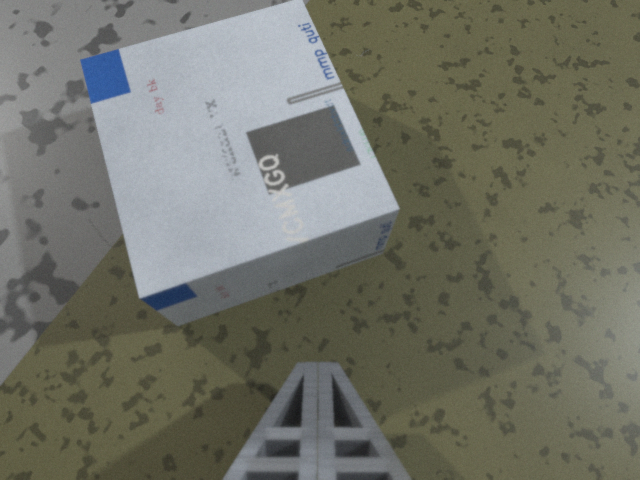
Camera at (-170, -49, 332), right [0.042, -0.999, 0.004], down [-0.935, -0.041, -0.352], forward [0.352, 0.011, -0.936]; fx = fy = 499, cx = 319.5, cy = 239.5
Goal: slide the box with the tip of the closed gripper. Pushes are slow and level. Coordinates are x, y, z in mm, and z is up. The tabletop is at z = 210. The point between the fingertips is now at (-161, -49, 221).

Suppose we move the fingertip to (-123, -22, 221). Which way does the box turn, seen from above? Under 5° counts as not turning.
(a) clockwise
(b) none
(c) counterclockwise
a

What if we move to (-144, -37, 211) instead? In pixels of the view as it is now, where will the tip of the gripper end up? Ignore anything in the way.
(271, 313)
